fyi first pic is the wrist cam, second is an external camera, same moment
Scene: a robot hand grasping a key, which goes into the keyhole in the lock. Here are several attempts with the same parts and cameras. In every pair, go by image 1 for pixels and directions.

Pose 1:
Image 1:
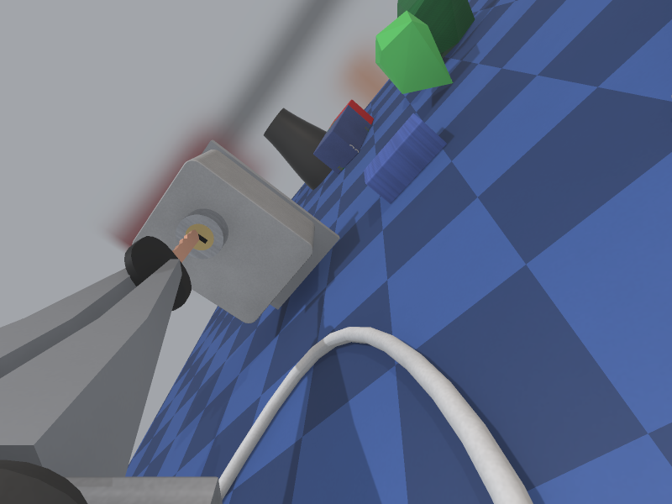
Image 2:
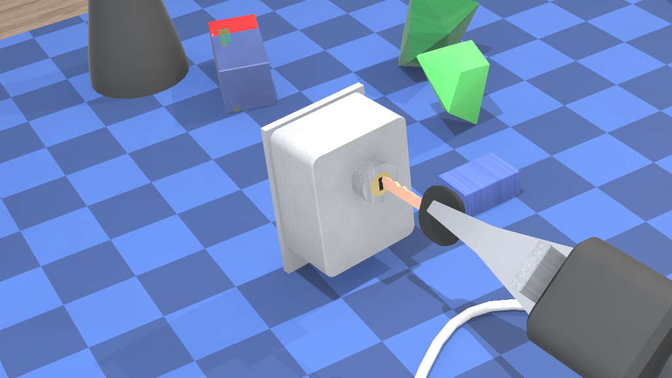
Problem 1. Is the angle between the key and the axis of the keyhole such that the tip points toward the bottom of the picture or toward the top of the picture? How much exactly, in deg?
Up, 0.4°

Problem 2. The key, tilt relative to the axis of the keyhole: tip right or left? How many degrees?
Left, 1.7°

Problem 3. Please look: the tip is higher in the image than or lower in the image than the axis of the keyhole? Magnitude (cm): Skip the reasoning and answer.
Higher, 0.3 cm

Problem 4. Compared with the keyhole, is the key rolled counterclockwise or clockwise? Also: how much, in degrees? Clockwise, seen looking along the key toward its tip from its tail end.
Clockwise, 21.1°

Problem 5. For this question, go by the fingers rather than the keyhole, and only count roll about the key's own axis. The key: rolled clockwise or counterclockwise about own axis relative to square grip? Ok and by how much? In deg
Counterclockwise, 29.9°

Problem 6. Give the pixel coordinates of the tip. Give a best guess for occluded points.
x=194, y=232

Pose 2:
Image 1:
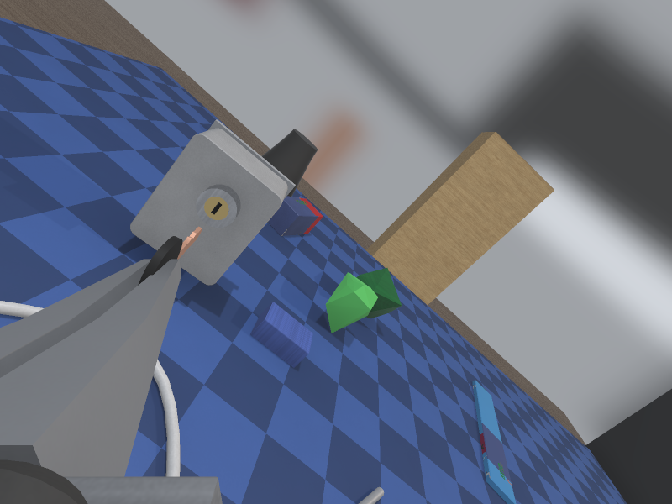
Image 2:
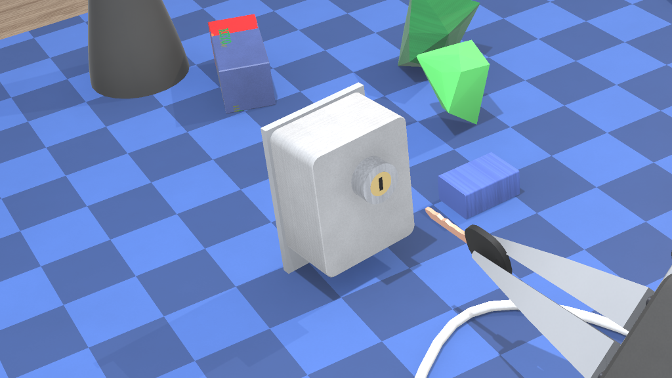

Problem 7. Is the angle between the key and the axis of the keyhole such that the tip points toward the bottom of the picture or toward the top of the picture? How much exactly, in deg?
Up, 2.4°

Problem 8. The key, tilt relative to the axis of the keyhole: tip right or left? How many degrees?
Right, 2.6°

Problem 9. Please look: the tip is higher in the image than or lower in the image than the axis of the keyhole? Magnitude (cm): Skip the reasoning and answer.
0.0 cm

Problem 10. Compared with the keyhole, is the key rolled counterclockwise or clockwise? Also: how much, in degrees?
Counterclockwise, 13.0°

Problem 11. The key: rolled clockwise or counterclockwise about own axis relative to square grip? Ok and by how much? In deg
Clockwise, 28.1°

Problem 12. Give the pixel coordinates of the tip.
x=199, y=229

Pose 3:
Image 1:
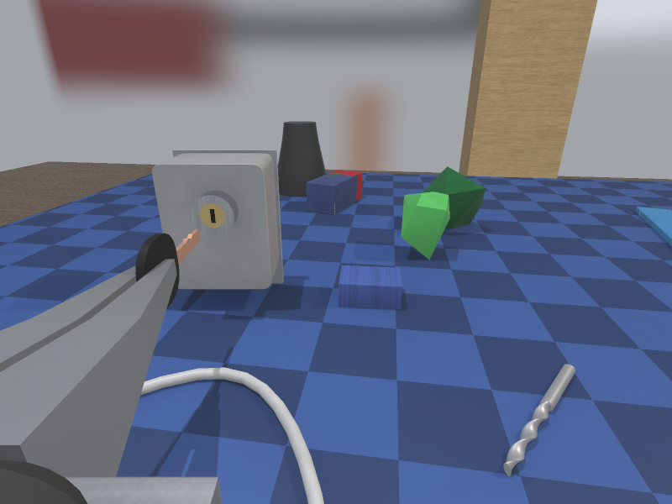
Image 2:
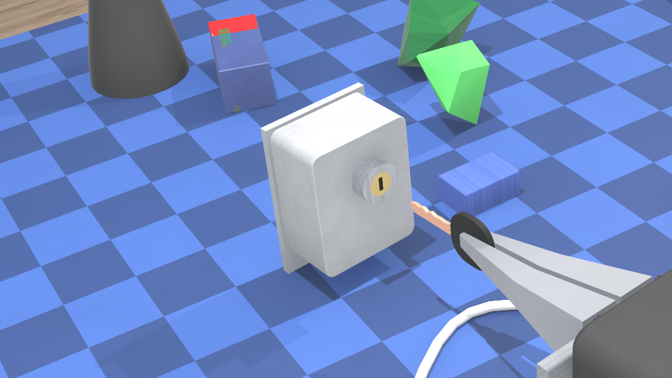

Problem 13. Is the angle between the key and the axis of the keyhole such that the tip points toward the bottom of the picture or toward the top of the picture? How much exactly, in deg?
0.0°

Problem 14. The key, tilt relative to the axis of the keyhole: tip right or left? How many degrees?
0.0°

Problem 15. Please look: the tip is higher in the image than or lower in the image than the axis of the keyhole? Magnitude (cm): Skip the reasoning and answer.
0.0 cm

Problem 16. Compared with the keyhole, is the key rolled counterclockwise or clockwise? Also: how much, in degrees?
0.0°

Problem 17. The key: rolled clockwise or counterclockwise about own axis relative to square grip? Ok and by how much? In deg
0.0°

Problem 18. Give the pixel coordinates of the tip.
x=197, y=231

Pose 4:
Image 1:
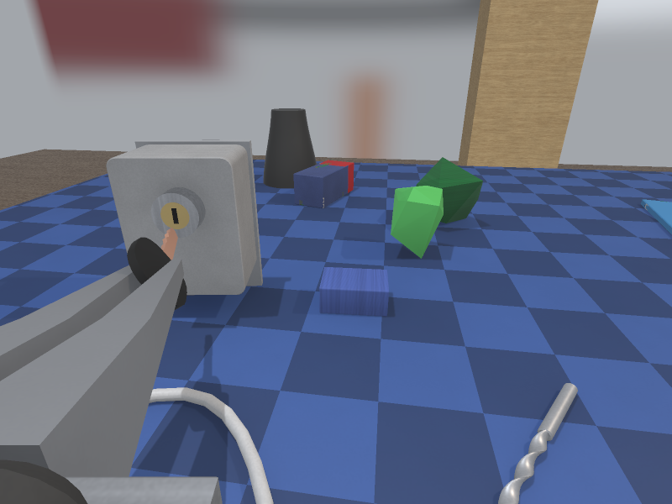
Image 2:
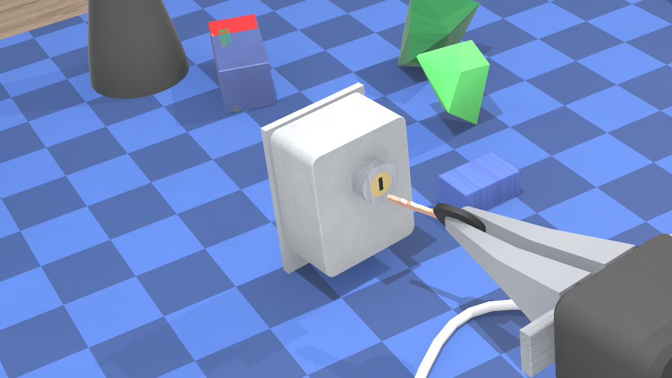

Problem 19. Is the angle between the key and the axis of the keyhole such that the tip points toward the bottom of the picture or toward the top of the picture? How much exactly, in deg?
Up, 0.2°

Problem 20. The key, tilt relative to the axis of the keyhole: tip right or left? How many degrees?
Left, 15.0°

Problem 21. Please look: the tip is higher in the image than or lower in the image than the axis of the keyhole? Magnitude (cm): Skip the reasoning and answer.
Lower, 0.5 cm

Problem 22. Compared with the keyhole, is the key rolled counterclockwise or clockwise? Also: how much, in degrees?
Counterclockwise, 28.2°

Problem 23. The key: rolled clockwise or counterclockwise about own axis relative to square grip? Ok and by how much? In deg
Counterclockwise, 28.2°

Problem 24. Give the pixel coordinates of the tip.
x=171, y=230

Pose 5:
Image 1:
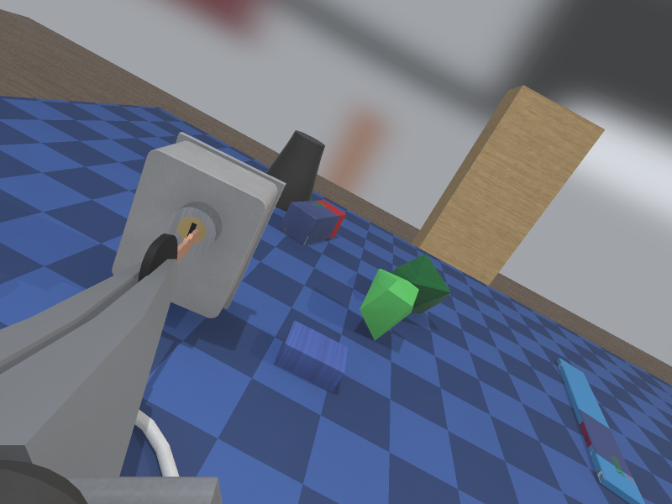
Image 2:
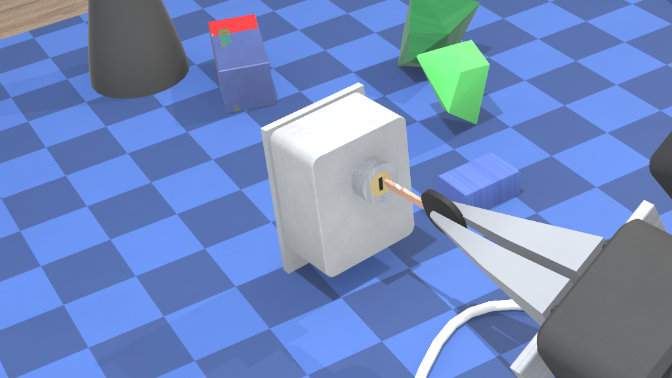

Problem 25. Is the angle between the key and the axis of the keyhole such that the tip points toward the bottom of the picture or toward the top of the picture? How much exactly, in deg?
Up, 0.8°

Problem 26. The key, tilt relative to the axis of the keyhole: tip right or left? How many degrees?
Left, 1.7°

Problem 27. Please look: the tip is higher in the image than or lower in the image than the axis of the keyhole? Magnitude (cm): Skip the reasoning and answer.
Lower, 0.1 cm

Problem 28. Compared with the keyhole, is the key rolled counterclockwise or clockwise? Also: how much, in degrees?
Counterclockwise, 13.4°

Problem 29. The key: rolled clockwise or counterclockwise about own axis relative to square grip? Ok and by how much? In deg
Clockwise, 13.3°

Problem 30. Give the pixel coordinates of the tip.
x=197, y=231

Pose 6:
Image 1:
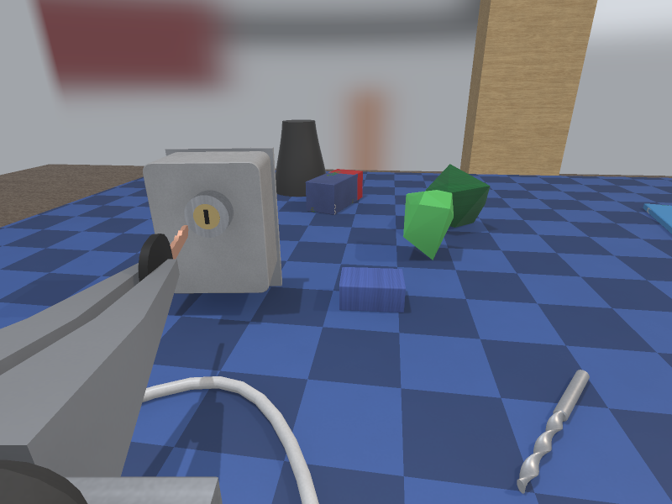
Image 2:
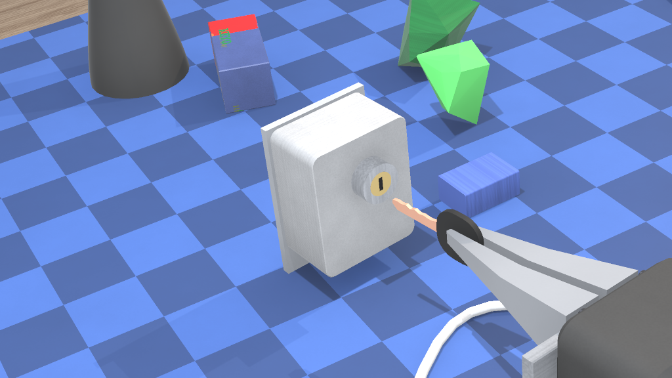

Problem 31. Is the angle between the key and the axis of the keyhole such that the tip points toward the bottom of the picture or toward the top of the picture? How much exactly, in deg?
Up, 3.5°

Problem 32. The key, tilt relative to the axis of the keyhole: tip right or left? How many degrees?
Left, 6.2°

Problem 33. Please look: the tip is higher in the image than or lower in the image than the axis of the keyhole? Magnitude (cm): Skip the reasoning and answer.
0.0 cm

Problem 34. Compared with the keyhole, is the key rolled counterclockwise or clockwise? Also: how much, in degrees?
Clockwise, 0.5°

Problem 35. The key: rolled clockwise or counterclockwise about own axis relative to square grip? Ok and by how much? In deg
Clockwise, 0.2°

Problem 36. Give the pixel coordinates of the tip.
x=186, y=227
